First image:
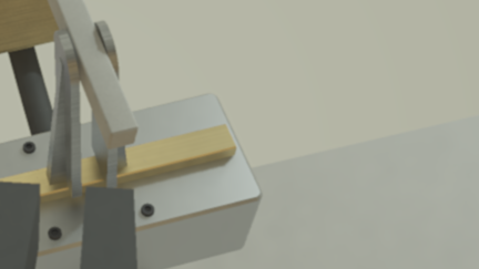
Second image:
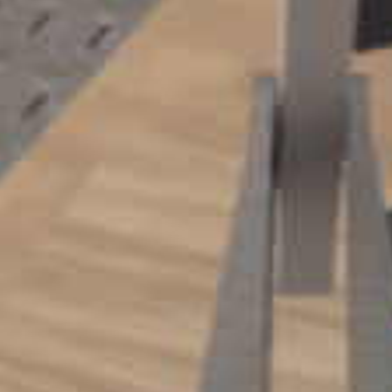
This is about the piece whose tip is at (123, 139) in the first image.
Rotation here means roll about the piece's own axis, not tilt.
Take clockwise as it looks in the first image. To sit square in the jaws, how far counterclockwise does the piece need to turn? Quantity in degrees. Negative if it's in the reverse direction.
5
